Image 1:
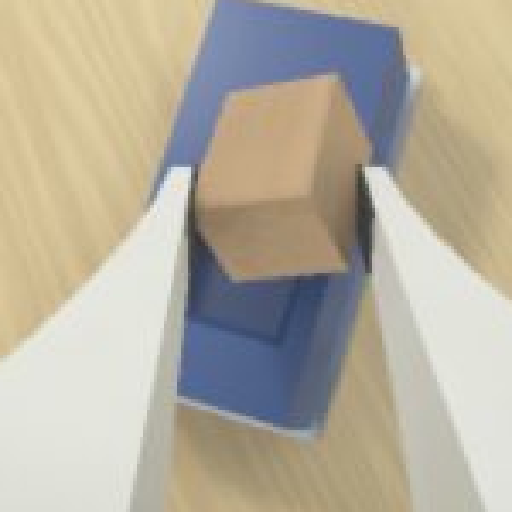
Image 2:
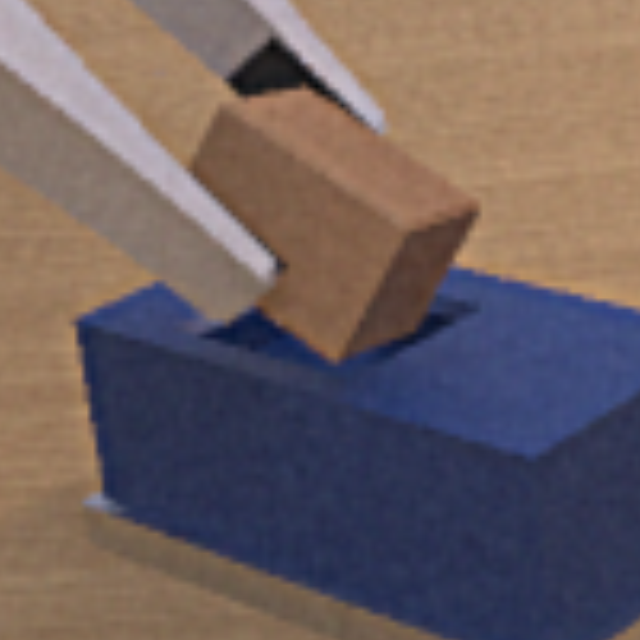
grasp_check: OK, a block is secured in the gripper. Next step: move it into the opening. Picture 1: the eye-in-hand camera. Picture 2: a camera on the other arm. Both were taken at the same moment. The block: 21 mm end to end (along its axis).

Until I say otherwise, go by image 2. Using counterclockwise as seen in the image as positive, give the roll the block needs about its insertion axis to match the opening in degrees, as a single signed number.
-14
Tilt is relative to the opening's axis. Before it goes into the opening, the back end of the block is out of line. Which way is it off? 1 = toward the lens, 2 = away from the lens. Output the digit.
1
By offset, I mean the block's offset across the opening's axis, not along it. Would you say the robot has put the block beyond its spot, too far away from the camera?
No
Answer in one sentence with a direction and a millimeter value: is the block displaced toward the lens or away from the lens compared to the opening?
It is displaced 14.3 mm toward the lens.
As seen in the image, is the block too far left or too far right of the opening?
Too far left
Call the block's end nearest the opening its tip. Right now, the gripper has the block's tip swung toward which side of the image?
Left
